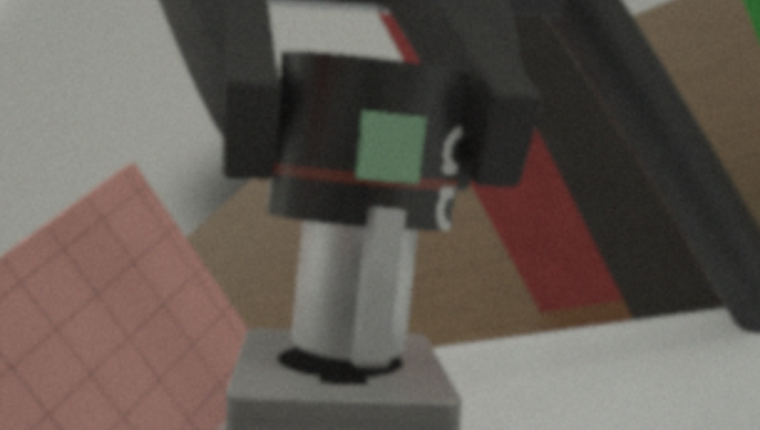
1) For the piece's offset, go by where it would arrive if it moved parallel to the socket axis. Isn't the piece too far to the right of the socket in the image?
Yes

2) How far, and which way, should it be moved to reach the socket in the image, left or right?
1 mm left

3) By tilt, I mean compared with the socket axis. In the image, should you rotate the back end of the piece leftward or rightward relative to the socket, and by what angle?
Leftward, 3°

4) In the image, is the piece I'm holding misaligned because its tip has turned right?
No

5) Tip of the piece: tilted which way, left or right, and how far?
3° to the left
